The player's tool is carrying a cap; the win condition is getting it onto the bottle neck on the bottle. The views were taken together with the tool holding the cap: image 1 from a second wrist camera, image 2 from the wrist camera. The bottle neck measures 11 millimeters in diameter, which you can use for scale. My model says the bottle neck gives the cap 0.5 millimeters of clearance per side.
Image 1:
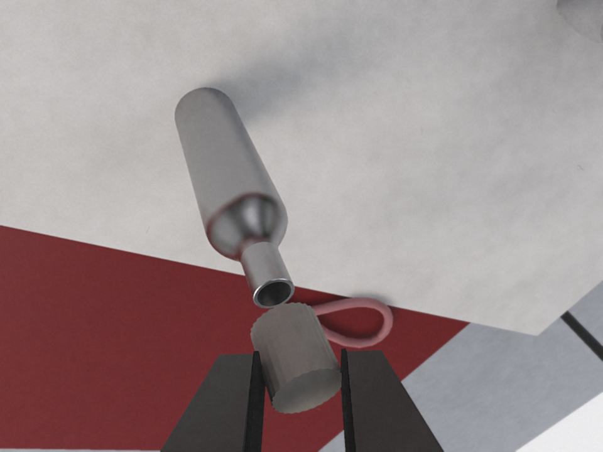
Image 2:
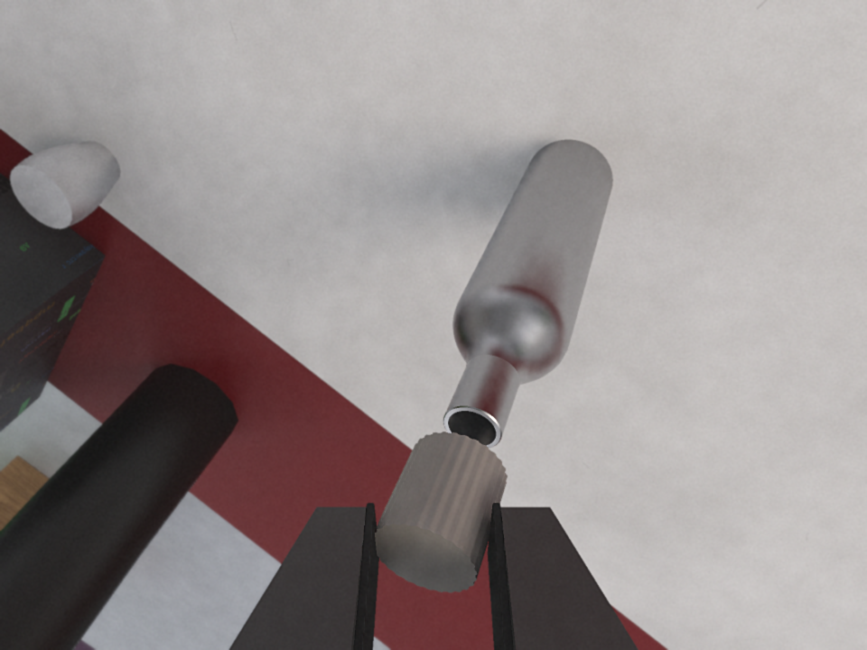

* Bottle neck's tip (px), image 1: (274, 294)
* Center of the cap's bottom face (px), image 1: (283, 325)
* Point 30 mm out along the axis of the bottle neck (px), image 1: (315, 400)
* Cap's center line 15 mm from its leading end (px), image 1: (304, 379)
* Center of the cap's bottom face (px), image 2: (459, 466)
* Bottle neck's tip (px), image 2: (471, 428)
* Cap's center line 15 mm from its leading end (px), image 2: (429, 542)
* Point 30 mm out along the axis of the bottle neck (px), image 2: (413, 578)
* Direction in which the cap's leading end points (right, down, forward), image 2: [0.33, -0.60, 0.73]
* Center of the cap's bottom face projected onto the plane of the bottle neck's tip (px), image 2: (474, 426)
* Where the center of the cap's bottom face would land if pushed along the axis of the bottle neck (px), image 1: (272, 297)

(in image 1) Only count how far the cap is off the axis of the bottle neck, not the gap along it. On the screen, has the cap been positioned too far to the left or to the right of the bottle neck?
It has been positioned too far to the left.

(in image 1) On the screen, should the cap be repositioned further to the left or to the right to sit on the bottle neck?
It should be repositioned further to the right.
